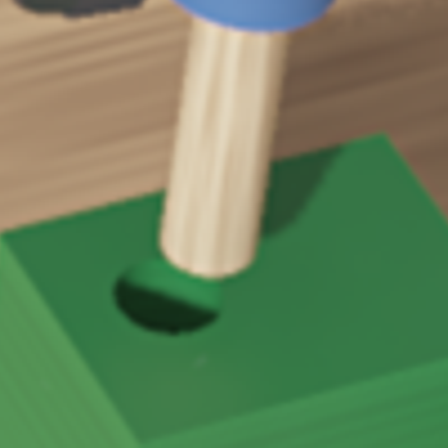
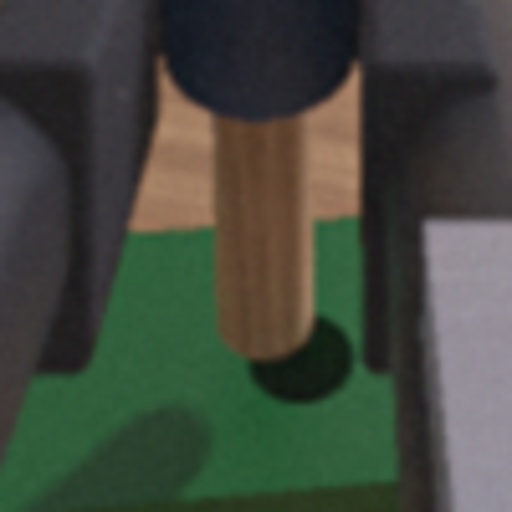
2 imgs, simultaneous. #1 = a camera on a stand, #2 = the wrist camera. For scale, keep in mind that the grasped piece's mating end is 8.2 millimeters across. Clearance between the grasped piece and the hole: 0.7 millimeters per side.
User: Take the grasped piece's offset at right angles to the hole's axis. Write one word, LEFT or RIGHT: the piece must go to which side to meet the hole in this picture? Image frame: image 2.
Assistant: RIGHT
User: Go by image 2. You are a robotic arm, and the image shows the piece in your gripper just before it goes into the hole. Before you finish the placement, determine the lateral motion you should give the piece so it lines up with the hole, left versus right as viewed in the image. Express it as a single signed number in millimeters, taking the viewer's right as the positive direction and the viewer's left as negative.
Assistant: +3.2 mm
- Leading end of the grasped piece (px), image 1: (208, 246)
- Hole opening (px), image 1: (168, 296)
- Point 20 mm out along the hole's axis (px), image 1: (193, 128)
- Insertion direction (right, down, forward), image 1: [-0.21, 0.74, 0.63]
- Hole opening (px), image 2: (300, 357)
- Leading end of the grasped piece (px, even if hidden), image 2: (264, 321)
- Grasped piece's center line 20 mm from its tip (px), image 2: (262, 158)
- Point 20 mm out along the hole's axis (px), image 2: (301, 199)
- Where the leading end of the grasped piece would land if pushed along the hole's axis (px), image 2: (264, 360)
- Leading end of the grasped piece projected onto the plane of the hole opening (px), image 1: (201, 288)
